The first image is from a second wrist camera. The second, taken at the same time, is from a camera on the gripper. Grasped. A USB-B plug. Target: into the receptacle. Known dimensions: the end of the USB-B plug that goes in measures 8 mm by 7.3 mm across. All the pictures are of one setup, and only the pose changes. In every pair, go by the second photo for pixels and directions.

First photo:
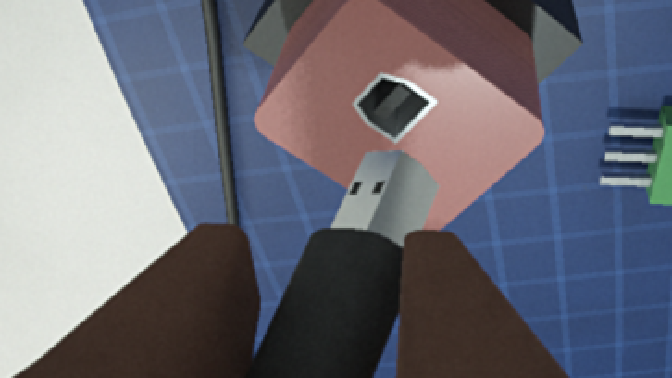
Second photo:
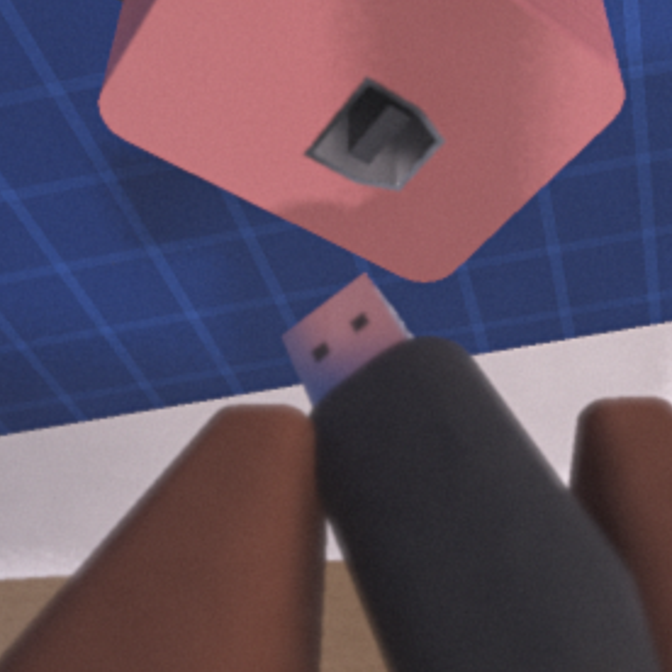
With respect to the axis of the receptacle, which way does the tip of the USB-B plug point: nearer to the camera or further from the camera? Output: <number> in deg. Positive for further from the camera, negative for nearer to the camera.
21

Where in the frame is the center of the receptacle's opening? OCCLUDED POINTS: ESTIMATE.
(378, 142)

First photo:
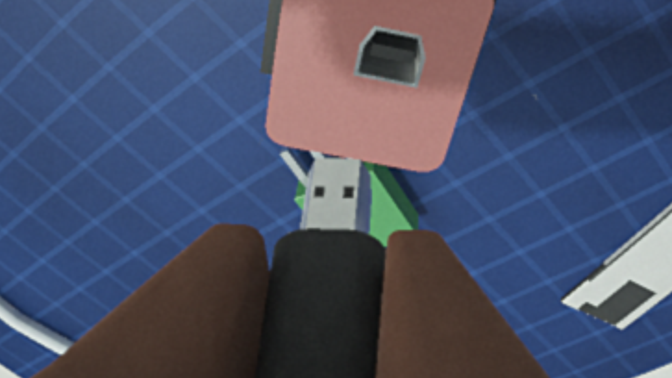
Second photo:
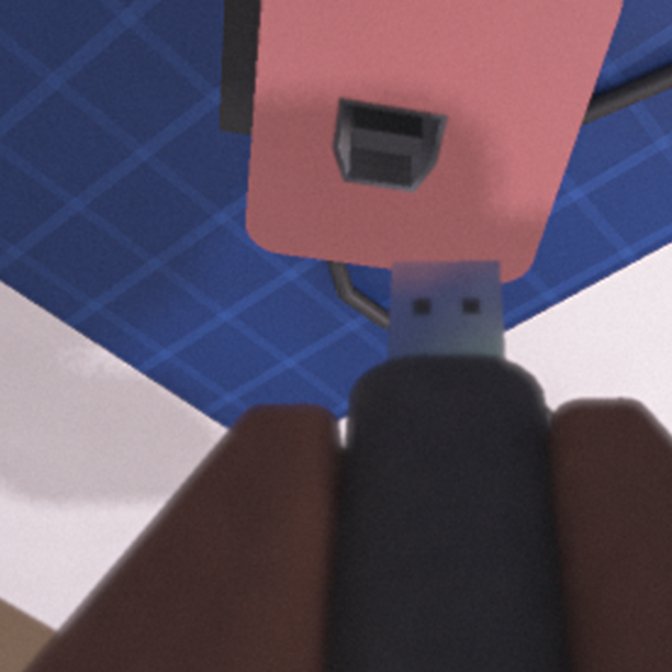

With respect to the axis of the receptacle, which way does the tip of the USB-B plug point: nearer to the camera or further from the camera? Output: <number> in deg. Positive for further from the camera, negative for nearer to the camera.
6

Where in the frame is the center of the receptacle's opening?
(386, 147)

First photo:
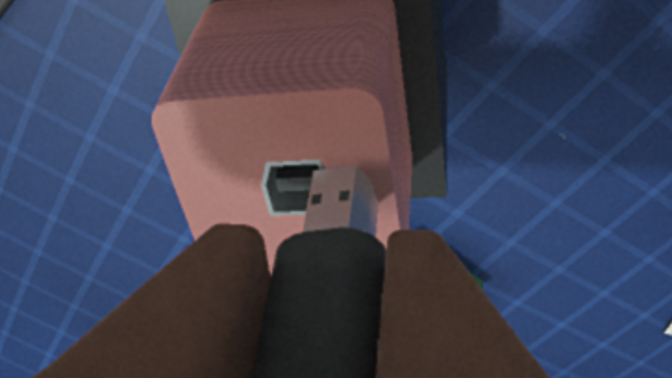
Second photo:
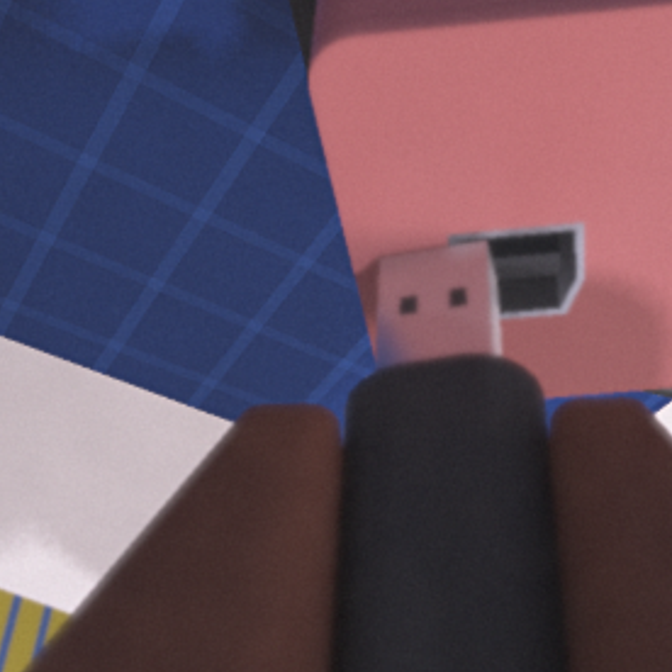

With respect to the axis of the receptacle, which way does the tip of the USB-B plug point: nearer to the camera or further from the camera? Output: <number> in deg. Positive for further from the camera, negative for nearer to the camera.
1

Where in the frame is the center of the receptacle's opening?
(518, 274)

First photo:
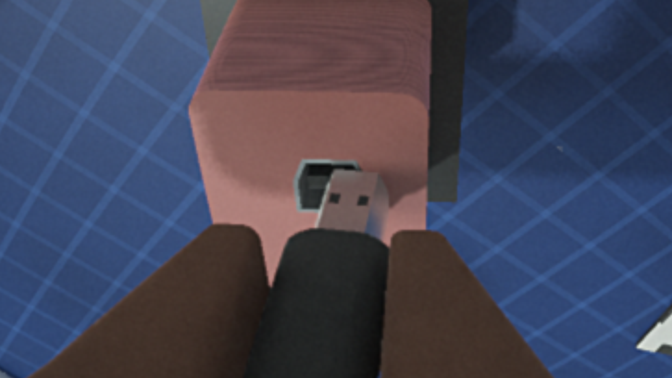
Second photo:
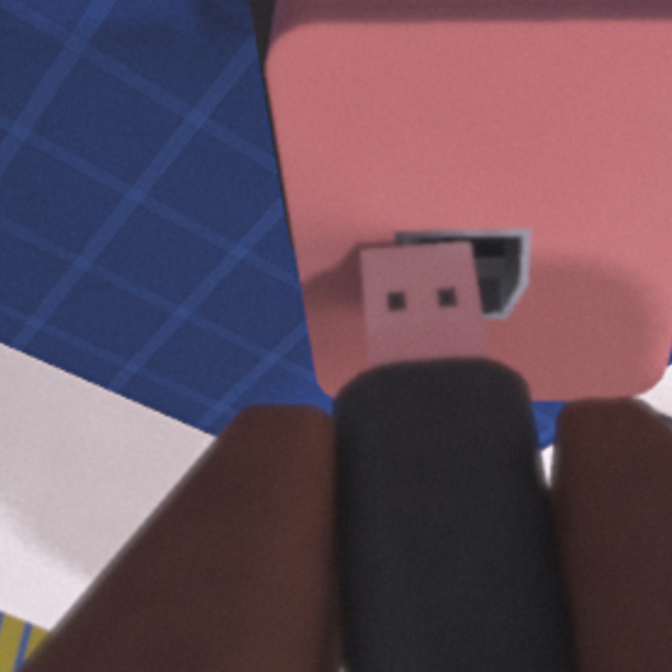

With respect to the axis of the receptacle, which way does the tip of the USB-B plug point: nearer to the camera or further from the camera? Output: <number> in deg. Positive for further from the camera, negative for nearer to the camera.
-1

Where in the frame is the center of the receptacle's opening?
(462, 276)

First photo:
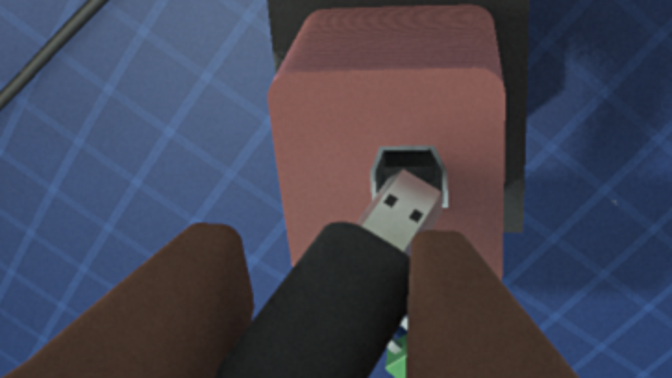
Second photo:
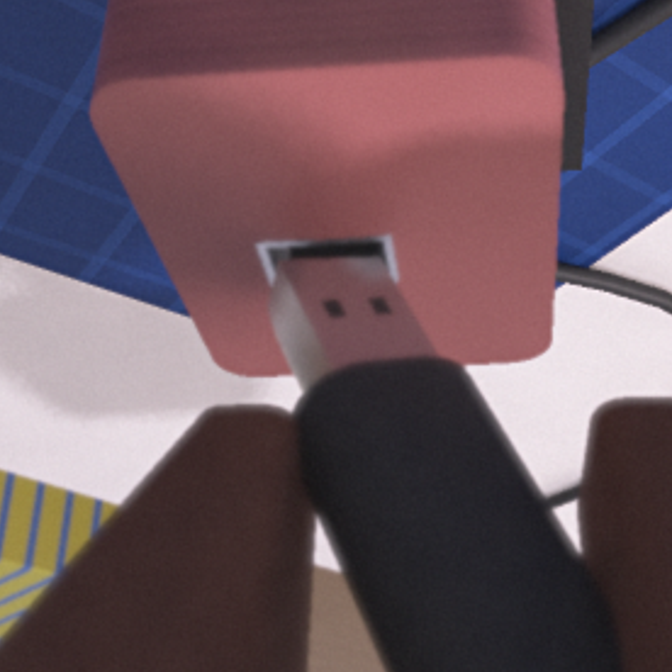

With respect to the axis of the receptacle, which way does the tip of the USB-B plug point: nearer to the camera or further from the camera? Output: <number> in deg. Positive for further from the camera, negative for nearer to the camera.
14

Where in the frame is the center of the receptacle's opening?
(333, 275)
